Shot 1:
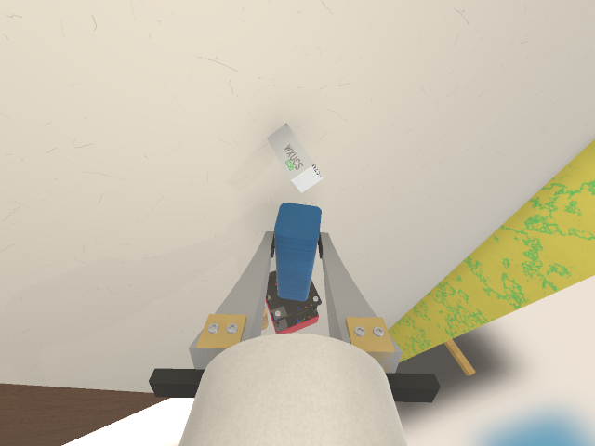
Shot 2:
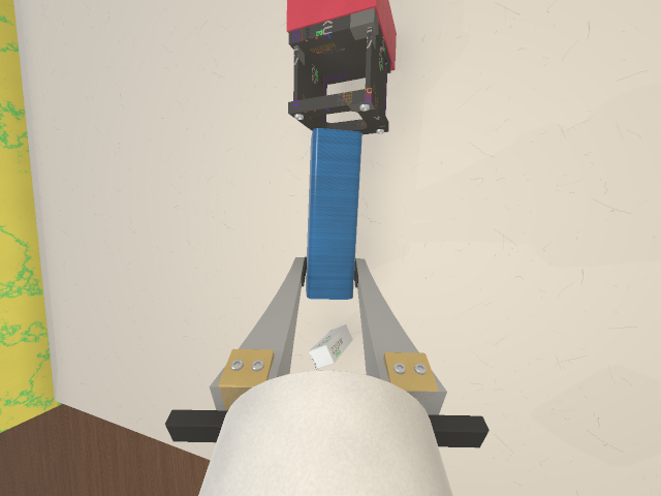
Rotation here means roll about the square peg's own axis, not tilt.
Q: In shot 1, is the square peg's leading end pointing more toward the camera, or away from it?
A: Away
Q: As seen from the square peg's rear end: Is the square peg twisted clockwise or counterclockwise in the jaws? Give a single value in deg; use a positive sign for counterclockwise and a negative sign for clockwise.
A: -7.1
